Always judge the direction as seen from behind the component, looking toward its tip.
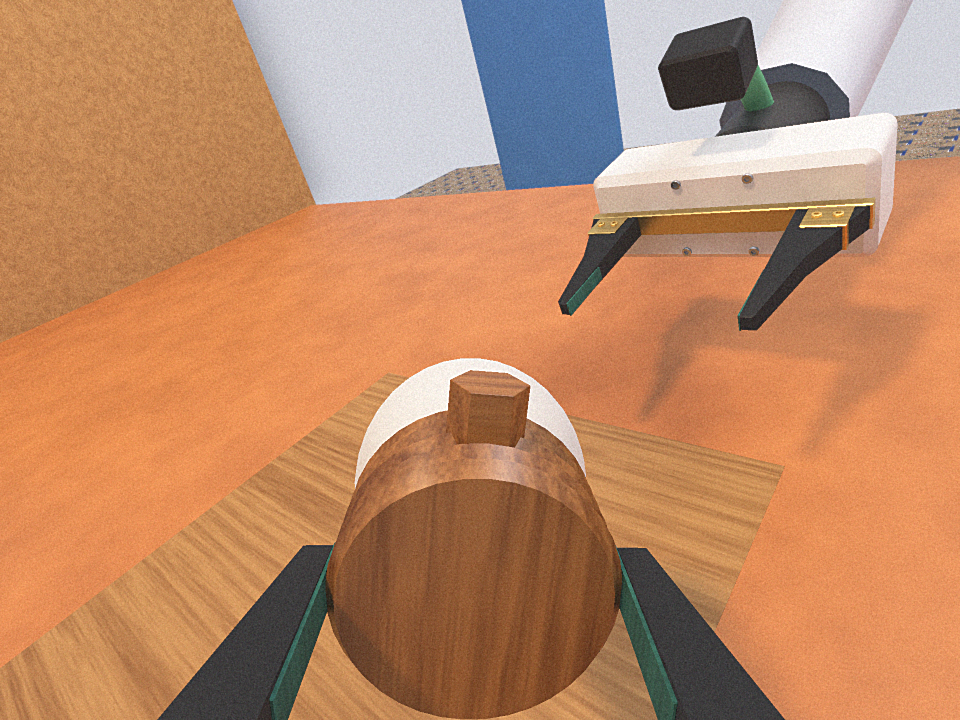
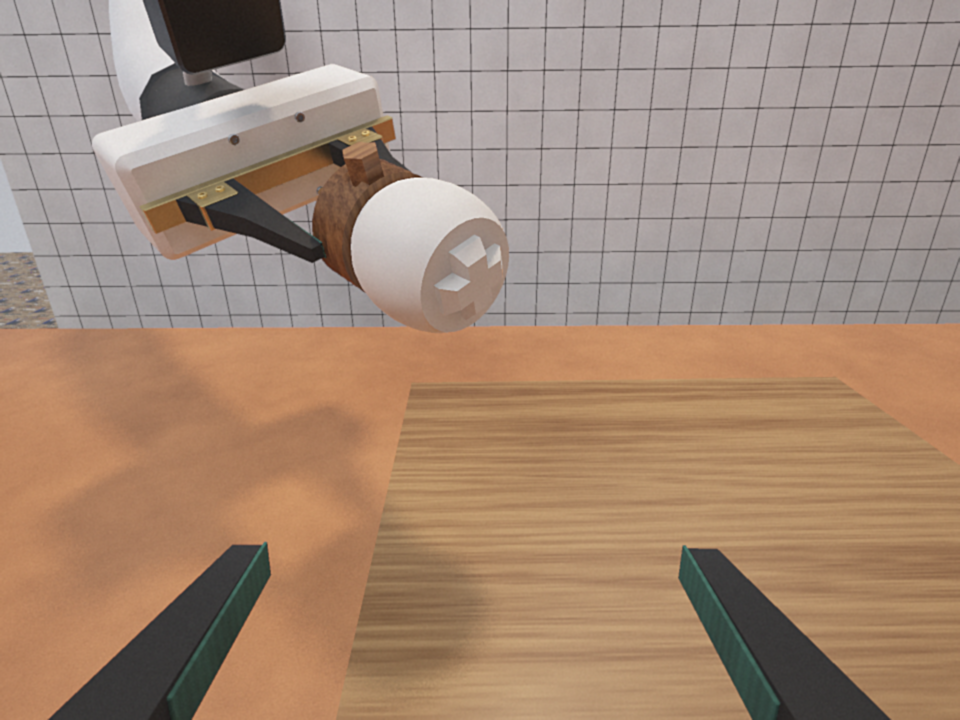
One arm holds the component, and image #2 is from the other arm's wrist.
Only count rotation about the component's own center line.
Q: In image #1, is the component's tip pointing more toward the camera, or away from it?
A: away
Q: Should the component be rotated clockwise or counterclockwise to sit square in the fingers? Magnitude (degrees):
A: 4.6° counterclockwise
